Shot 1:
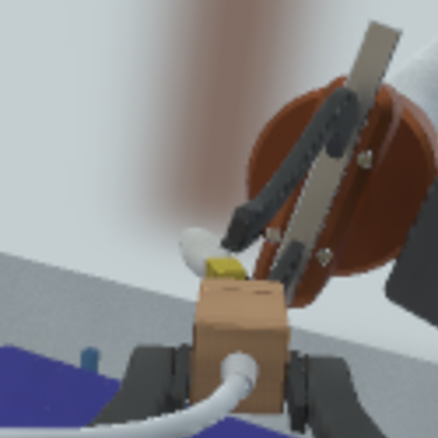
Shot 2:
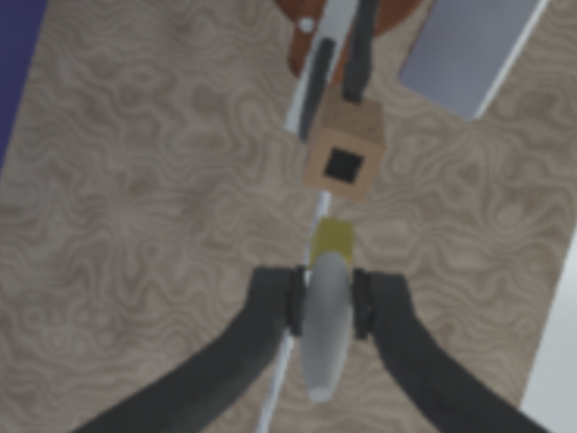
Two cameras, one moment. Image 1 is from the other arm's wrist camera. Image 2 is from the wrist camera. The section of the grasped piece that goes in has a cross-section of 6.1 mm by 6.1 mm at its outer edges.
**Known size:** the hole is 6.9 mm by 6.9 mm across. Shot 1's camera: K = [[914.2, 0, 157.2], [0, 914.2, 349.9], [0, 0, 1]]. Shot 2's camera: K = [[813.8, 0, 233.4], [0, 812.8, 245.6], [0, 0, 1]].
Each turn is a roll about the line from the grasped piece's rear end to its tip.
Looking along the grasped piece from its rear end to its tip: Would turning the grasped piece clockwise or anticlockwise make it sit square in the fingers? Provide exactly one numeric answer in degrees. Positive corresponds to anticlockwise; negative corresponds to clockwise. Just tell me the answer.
15

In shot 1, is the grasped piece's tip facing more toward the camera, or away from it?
toward
